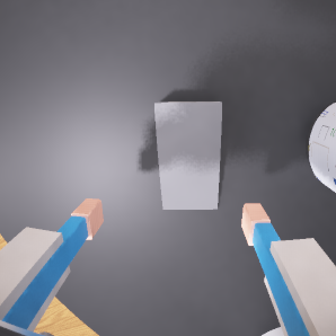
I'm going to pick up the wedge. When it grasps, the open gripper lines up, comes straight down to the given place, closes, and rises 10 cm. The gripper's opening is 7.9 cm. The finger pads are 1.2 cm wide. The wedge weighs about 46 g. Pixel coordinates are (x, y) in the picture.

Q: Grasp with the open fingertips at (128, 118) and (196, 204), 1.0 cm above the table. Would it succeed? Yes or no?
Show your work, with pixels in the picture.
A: Way in: clear.
The fingers overlap it by 0.8 cm from their tips.
They meet a corner or a slope.
That's too steep for friction to hold.
Answer: No
